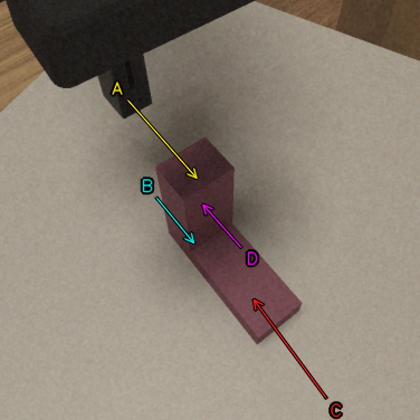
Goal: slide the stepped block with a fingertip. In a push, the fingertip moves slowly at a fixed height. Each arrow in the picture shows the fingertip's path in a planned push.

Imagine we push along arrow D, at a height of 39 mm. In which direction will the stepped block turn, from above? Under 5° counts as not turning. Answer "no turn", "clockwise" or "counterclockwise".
no turn
